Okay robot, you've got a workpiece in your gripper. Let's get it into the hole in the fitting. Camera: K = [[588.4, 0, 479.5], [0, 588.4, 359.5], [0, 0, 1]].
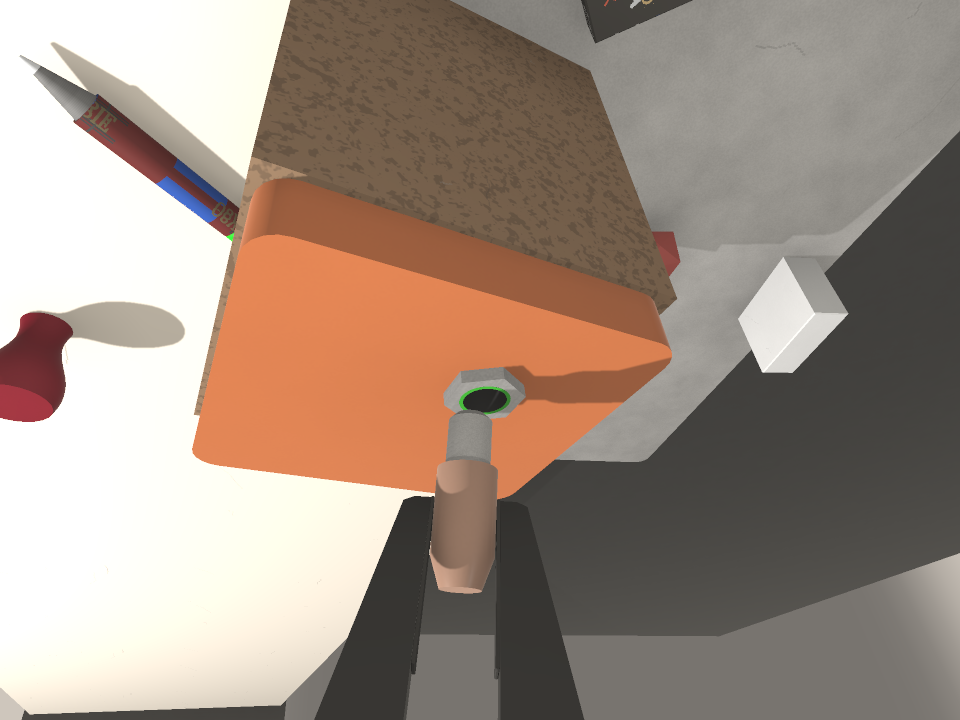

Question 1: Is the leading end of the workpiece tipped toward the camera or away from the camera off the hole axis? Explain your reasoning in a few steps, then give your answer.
If it were straight, the workpiece would be seen about 59° from end-on
It's seen about 67° from end-on
Its rear end leans 67 - 59 = 8° away from the camera, so its leading end points toward the camera
Answer: Toward
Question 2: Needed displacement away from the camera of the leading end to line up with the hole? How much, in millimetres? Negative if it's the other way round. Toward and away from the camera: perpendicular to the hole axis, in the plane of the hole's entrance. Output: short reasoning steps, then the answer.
Leading end at [471, 415], hole at [484, 401]
Gap along the axis ≈ 3.7 mm
Pushed straight in, it lands at [469, 403]
Its miss has a component of 0.9 px away from the camera
Scale that way ≈ 2.12 px/mm
Offset = 0.9 / 2.12 = 0.4 mm
Answer: -0.4
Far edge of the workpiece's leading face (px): [472, 421]
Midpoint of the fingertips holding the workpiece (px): [465, 504]
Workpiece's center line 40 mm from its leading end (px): [460, 585]
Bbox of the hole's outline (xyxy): [462, 388, 506, 412]
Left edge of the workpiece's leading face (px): [456, 415]
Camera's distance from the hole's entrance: 14.9 cm
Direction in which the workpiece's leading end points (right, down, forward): [0.05, -0.87, 0.48]
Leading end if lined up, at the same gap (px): [486, 413]
